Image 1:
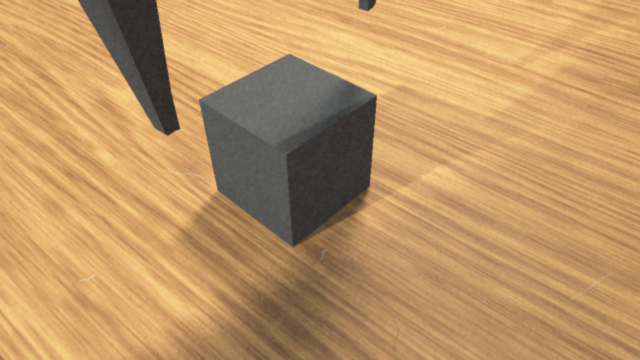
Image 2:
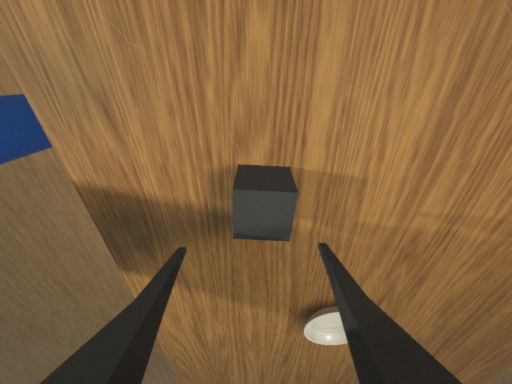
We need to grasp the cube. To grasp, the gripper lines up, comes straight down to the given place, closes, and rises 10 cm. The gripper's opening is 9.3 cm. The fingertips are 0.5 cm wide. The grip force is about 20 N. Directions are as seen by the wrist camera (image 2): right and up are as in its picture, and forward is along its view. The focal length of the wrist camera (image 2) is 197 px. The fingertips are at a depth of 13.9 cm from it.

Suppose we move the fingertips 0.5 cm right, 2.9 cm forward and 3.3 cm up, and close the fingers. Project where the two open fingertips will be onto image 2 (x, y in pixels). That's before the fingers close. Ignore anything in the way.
[203, 200] and [312, 196]

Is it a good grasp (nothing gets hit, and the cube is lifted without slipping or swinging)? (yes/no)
yes

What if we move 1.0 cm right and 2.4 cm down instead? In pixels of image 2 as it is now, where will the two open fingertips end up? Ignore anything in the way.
[200, 282] and [332, 279]
